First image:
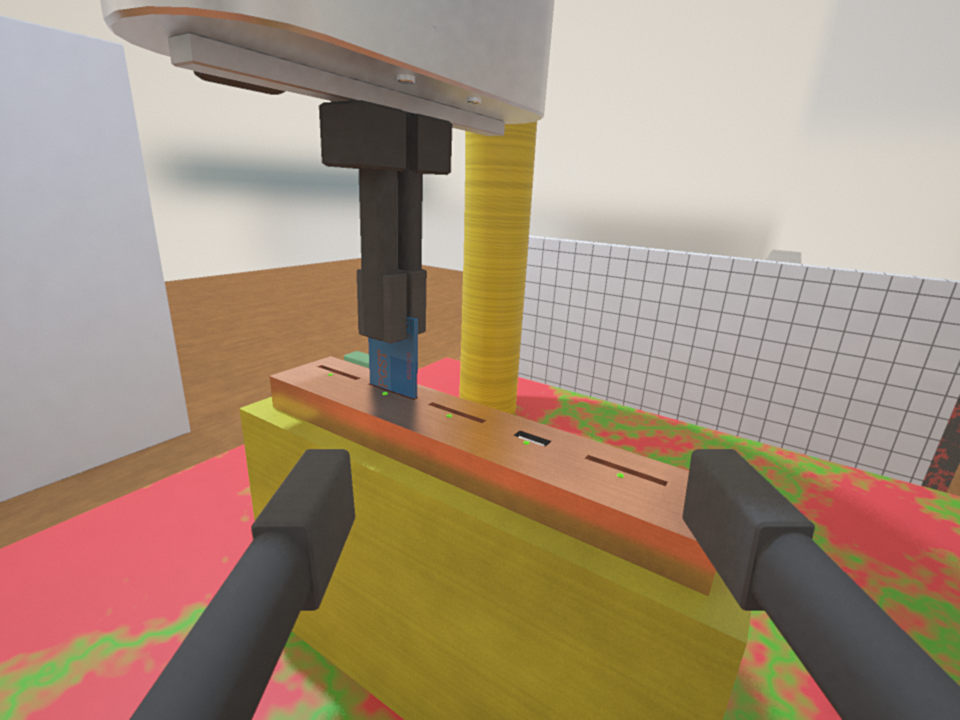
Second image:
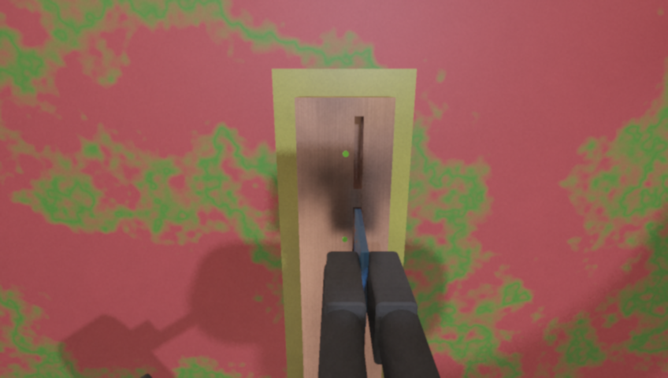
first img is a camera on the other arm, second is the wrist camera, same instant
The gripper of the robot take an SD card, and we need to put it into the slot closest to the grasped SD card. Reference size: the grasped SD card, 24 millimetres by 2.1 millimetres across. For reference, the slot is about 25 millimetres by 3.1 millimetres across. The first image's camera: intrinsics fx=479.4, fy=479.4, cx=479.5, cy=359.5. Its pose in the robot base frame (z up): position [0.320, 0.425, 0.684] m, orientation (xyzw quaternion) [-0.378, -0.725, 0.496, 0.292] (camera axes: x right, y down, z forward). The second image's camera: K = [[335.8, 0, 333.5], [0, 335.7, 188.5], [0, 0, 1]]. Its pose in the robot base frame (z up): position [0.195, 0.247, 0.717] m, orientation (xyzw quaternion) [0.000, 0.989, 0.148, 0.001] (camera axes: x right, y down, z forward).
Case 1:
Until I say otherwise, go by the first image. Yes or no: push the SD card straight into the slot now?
Yes. It's lined up and straight, so guide it straight in.
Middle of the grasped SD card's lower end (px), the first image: (393, 390)
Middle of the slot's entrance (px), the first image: (392, 390)
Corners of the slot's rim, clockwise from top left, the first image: (367, 384), (372, 381), (418, 397), (413, 400)
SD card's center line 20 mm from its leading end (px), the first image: (392, 343)
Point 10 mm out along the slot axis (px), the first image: (392, 367)
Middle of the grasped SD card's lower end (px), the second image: (357, 239)
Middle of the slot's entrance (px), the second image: (356, 239)
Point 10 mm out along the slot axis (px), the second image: (358, 252)
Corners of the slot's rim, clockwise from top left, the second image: (353, 207), (361, 207), (360, 269), (351, 269)
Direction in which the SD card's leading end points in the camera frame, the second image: [0.01, -0.29, 0.96]
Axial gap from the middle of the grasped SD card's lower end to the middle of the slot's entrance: 0 mm
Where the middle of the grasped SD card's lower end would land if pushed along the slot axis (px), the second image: (357, 239)
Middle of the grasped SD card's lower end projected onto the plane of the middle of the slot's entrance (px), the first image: (393, 390)
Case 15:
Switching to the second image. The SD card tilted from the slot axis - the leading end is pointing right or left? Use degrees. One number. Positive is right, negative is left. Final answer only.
0
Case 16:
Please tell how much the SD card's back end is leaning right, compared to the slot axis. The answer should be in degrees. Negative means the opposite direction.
0
